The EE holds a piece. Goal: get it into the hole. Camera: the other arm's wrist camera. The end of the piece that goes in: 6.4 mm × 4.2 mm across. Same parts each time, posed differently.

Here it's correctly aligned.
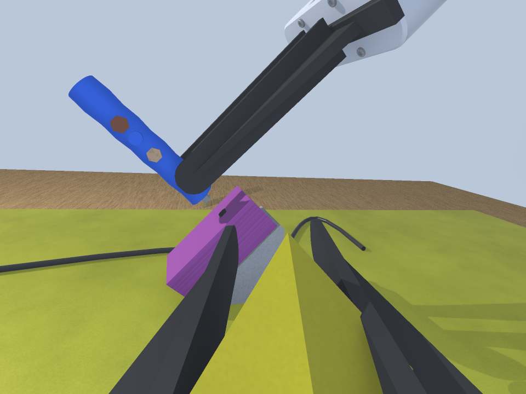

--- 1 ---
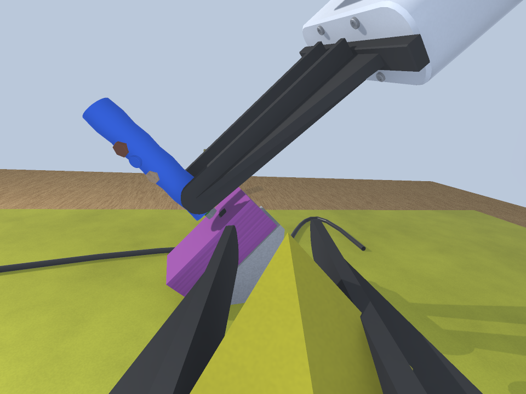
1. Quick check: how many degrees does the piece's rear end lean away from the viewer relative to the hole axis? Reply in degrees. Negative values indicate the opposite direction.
8
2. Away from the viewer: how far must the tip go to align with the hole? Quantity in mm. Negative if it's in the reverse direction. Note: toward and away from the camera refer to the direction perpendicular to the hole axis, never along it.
1.9
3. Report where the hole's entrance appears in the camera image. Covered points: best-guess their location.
(222, 212)
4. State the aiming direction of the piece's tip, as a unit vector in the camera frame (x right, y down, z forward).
[0.68, 0.68, 0.27]

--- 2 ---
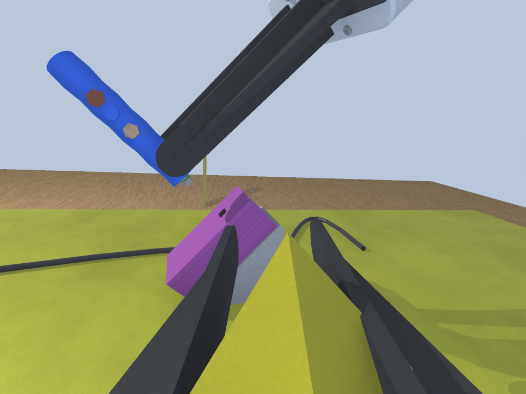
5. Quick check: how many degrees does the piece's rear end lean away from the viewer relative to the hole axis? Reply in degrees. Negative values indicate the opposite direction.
6
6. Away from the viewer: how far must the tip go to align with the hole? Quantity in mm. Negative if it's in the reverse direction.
1.6
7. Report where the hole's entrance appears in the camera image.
(222, 212)
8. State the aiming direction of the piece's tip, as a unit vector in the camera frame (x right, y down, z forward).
[0.67, 0.68, 0.30]

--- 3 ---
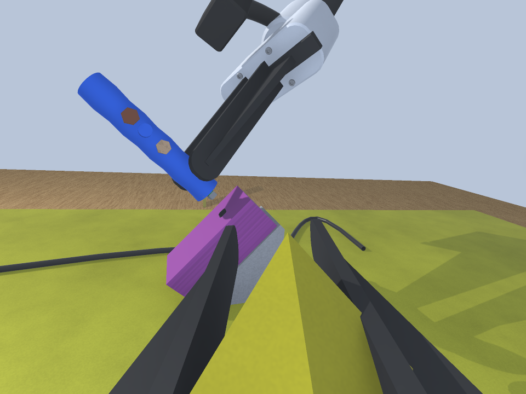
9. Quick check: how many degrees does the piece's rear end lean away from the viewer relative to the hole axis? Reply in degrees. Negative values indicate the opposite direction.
3
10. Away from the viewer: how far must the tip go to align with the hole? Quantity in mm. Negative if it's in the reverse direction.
1.7
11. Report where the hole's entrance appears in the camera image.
(222, 212)
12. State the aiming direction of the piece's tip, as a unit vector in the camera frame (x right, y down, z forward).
[0.66, 0.66, 0.36]

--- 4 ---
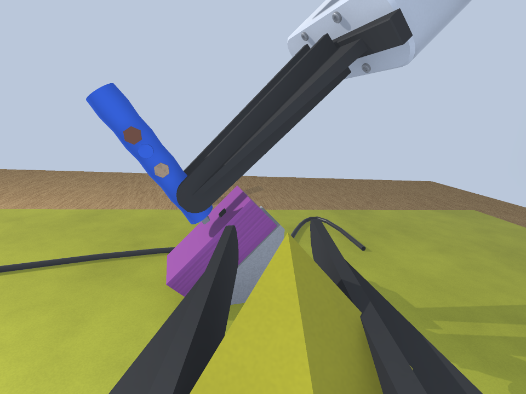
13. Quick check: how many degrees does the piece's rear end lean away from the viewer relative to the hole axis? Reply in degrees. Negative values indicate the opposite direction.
-1
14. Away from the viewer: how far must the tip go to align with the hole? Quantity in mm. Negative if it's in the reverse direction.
4.4
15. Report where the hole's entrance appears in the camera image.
(222, 212)
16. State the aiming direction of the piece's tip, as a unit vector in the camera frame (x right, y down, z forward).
[0.52, 0.76, 0.39]

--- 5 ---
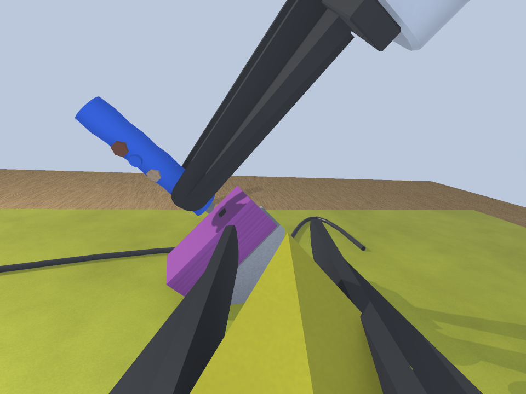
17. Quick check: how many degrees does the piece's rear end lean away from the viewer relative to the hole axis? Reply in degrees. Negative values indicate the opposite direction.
0
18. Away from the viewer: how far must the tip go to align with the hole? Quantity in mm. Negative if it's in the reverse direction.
-3.9
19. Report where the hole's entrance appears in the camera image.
(222, 212)
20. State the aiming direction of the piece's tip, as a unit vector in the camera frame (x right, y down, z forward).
[0.67, 0.62, 0.41]

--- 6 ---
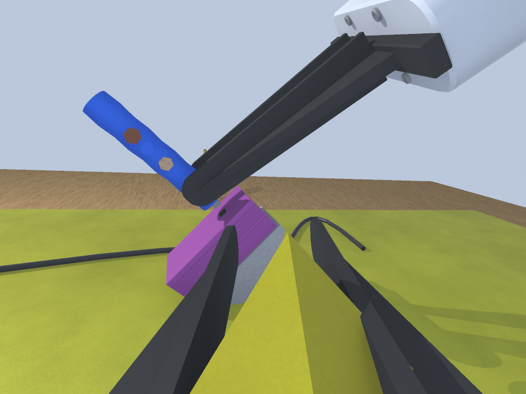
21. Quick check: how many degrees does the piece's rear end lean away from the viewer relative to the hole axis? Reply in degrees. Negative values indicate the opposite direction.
1
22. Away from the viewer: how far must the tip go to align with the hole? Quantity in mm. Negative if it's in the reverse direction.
-1.6
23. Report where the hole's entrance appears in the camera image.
(222, 212)
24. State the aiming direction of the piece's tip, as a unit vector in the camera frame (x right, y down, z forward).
[0.67, 0.63, 0.39]

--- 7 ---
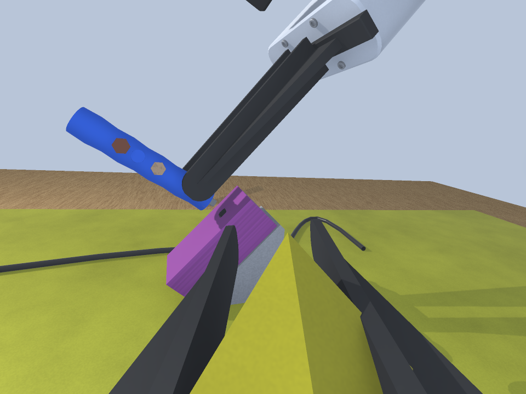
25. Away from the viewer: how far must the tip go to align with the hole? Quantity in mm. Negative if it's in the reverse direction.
-5.1
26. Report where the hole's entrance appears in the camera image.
(222, 212)
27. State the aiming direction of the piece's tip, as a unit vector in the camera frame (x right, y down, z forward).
[0.75, 0.51, 0.43]
